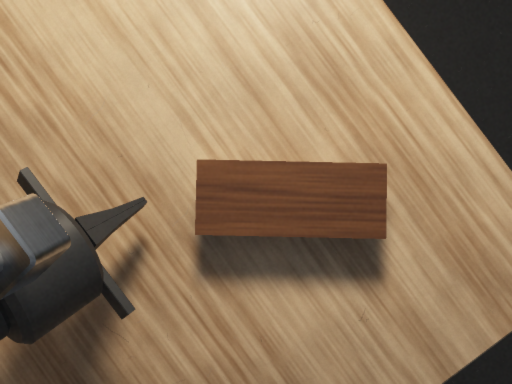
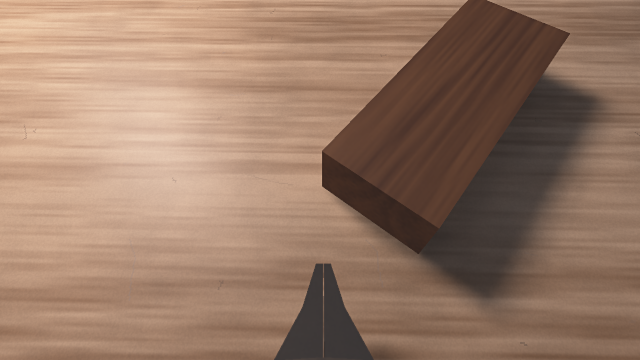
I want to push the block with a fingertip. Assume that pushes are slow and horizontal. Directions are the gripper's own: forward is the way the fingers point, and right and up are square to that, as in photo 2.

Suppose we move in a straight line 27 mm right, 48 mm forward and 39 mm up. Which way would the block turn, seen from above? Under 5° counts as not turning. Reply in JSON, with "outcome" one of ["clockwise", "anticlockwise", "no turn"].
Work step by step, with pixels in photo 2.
The push goes from (323, 273) to (384, 130).
In photo 2, it goes mostly up.
The center of mass is at (449, 108). Projected to the push's height, it's at (456, 92).
The push's line passes left of the center of mass.
Pushing up, left of the center of mass, turns it clockwise.
Answer: {"outcome": "clockwise"}

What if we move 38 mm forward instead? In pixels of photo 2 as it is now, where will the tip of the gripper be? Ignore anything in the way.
(323, 220)

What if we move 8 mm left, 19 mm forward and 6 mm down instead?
(302, 257)

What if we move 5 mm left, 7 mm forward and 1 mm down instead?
(310, 262)

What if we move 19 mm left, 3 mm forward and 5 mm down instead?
(271, 279)
